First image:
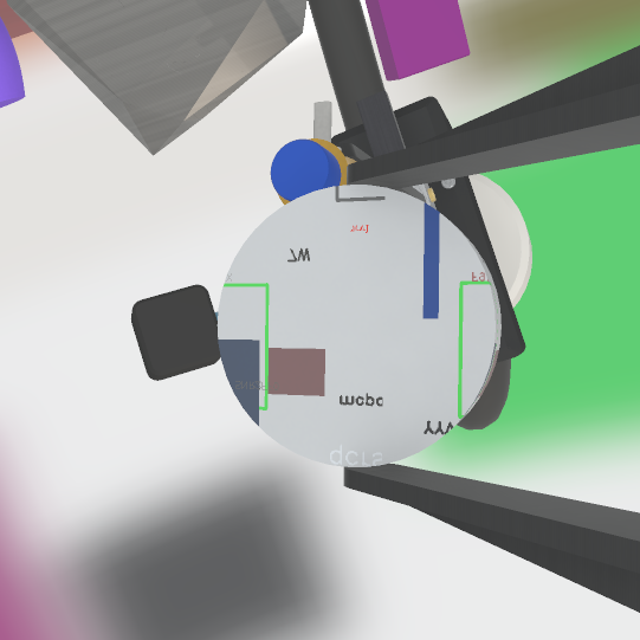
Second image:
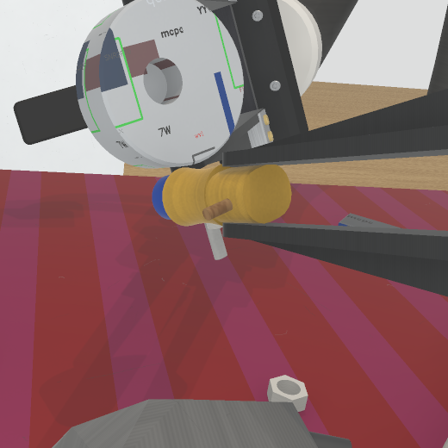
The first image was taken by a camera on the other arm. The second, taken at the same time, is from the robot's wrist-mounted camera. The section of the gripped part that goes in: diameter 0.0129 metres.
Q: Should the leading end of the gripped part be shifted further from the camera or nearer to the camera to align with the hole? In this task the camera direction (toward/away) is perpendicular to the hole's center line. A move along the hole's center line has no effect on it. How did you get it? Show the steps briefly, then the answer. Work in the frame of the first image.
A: The first image: tip at [299, 170], hole at [341, 329]
The second image: tip at [169, 197], hole at [163, 81]
Let g be the gap along the axis, d the offset away from the first image's camera, and s the offset downward in the first image
s ≈ -27.6 mm
In the first image it looks -8.2 mm out along the axis: 0.24 g - 0.91 d - 0.33 s = -8.2
In the second image it looks -7.2 mm out along the axis: 0.56 g - 0.78 d - 0.27 s = -7.2
Solving: g = 0.5 mm, d = 19.2 mm
Answer: nearer
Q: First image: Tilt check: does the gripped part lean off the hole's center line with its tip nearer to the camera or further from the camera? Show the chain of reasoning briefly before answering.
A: Tip at [299, 170]
20 mm back along its center line: [327, 186]
If it were straight, that would be at [324, 185]
The difference has a component of 2.9 px nearer to the camera
At about 4.27 px/mm, that's 2.9 / 4.27 = 0.7 mm
Its back end leans asin(0.7 / 20) = 2° that way, so its tip points further from the camera
Answer: further
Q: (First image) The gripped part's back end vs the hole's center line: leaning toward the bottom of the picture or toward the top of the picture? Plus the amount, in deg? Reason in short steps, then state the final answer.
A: Tip at [299, 170]
20 mm back along its center line: [327, 186]
If it were straight, that would be at [324, 185]
The difference has a component of 0.2 px toward the bottom of the picture
At about 4.54 px/mm, that's 0.2 / 4.54 = 0.0 mm
Its back end leans asin(0.0 / 20) = 0° that way
Answer: 0 degrees
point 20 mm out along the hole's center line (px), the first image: [362, 329]
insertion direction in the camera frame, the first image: [-0.35, 0.01, -0.94]
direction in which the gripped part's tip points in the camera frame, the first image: [-0.38, 0.00, -0.93]
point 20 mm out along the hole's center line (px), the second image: [204, 68]
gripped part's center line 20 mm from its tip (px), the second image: [213, 195]
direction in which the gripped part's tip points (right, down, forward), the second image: [-0.52, 0.02, 0.85]
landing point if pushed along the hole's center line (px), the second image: [168, 197]
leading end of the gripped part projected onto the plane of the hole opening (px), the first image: [298, 169]
